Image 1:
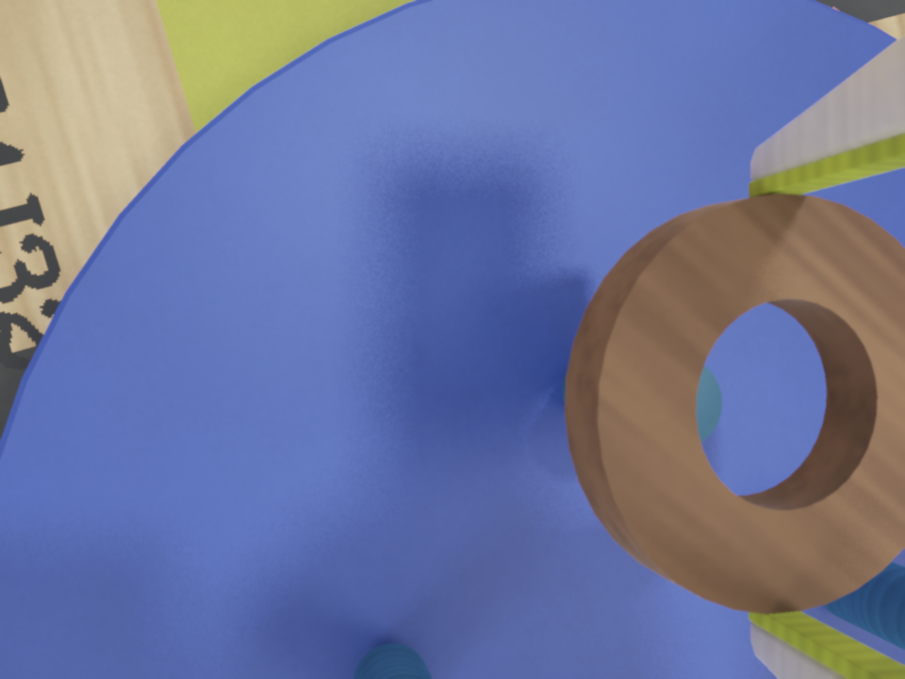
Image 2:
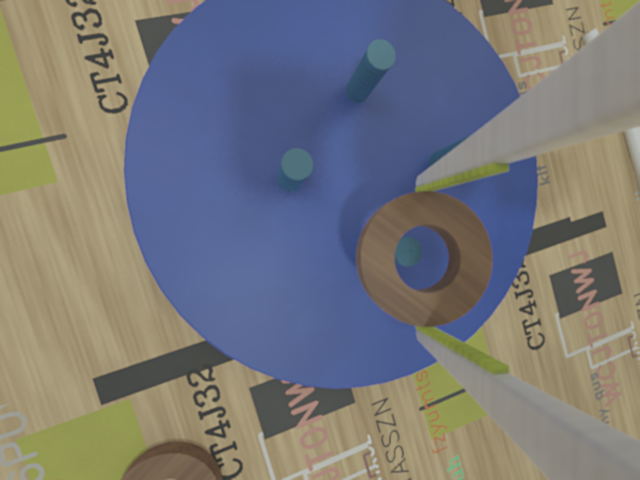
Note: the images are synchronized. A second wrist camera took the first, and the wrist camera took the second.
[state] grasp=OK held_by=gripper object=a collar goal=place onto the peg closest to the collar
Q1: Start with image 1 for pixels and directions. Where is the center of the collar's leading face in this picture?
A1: [743, 397]

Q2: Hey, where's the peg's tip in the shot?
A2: [679, 403]

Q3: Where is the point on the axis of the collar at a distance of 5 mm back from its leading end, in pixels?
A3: [770, 401]

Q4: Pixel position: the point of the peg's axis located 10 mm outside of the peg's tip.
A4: [716, 409]

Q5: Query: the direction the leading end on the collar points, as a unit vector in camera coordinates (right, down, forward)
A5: [-0.29, -0.03, 0.96]

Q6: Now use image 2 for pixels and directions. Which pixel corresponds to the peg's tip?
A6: [408, 251]

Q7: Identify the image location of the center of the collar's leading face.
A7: [417, 257]

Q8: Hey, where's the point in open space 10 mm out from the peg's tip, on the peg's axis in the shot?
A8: [421, 253]

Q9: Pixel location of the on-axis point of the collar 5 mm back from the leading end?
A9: [423, 258]

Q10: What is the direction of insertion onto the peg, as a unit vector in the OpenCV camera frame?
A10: [-0.19, 0.00, 0.98]

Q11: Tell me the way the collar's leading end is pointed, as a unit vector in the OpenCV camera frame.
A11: [-0.08, 0.03, 1.00]

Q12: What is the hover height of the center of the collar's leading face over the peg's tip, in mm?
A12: 11.9 mm

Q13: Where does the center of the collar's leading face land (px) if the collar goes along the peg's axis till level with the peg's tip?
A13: [402, 255]

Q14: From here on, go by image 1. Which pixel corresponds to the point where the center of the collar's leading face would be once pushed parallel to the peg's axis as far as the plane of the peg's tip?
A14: [697, 391]

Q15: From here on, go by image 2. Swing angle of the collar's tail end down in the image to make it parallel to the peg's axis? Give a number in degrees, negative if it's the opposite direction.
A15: 1

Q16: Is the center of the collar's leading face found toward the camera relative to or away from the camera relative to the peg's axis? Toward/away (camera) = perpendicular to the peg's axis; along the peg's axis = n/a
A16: Toward

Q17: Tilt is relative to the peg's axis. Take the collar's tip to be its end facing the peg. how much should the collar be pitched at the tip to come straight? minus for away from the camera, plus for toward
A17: +7°

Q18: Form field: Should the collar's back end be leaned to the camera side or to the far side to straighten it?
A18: The back end should be leaned 7° to the far side.
